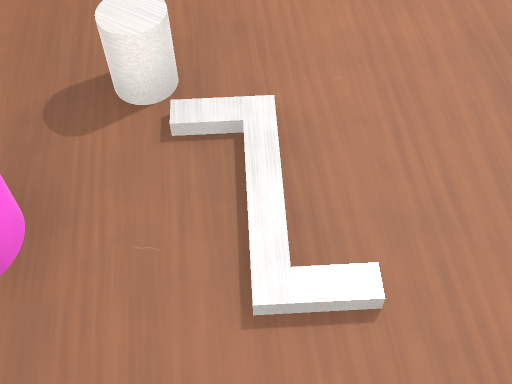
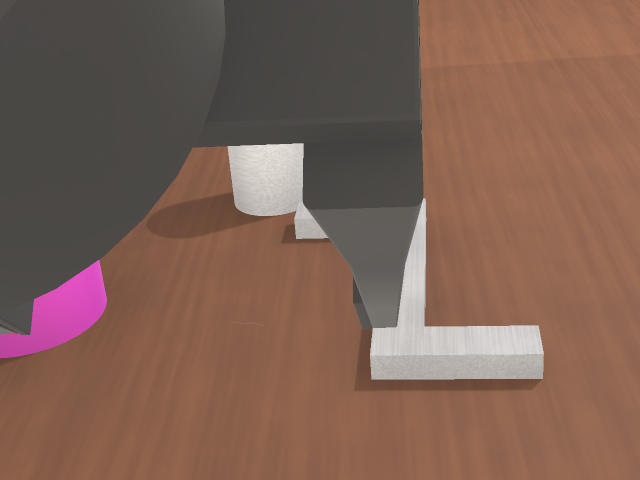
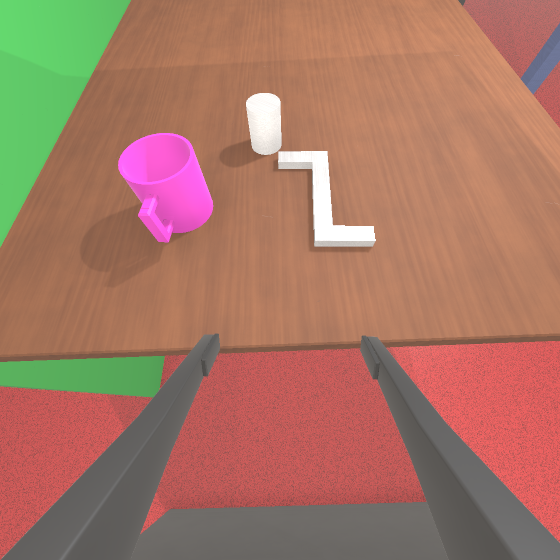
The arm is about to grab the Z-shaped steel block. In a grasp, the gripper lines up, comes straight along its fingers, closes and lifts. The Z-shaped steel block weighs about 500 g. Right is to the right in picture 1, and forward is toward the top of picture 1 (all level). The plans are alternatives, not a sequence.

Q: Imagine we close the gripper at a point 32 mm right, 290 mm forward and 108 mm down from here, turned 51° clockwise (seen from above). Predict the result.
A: It slips out of the fingers as they lift.

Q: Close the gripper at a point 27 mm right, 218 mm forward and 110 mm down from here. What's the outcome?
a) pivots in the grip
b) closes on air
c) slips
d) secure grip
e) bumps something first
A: d

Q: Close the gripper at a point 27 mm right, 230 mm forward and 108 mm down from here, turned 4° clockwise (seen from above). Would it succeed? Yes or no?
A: Yes

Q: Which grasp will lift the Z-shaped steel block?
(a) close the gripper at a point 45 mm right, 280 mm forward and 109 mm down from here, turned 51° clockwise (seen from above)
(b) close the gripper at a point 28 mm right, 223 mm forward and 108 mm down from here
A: (b)

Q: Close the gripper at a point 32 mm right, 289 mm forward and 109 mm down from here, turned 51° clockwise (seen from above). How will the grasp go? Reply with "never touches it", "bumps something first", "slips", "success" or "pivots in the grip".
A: slips

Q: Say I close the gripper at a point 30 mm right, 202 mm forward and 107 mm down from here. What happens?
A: It's held firmly, and lifts cleanly.

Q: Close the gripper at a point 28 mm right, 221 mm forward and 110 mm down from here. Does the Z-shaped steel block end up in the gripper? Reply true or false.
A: true

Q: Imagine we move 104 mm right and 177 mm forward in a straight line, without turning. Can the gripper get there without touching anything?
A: Yes

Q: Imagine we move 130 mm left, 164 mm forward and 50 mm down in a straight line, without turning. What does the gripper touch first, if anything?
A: The mug

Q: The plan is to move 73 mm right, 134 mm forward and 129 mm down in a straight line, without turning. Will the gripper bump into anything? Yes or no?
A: Yes
